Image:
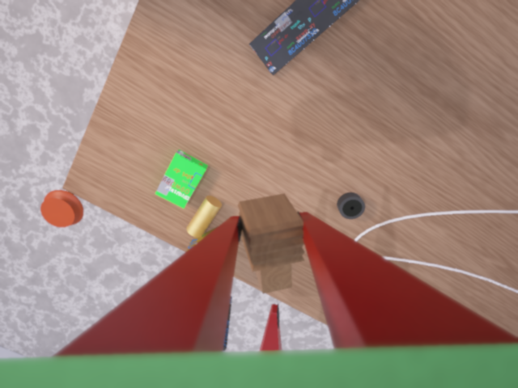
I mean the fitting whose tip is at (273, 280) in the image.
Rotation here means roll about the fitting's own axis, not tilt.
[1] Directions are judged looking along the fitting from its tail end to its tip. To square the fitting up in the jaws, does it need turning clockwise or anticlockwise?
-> clockwise
